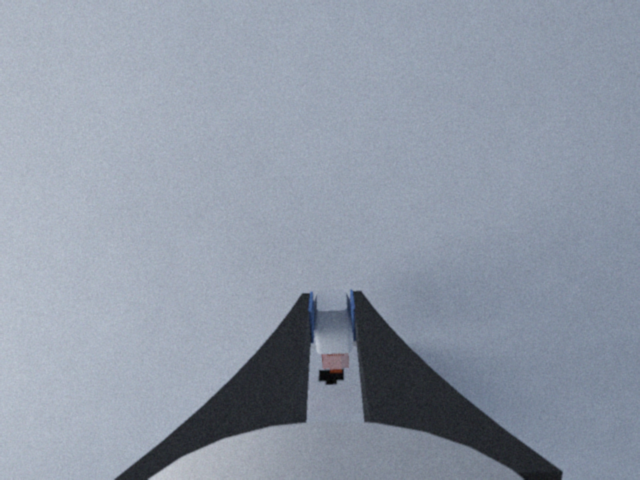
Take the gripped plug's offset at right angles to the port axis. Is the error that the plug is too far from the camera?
No
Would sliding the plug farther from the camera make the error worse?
No
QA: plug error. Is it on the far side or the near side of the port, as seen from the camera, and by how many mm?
Near side, 4.0 mm
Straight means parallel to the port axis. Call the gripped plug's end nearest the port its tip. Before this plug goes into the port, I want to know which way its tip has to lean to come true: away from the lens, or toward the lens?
Toward the lens
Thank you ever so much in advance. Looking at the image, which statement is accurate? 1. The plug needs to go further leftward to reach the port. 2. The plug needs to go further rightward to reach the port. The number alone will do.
1
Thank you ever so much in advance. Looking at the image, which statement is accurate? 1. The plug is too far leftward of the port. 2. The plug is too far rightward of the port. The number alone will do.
2
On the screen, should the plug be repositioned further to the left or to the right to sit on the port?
It should be repositioned further to the left.
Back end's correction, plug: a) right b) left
b
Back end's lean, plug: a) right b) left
a
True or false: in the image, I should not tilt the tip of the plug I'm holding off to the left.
True
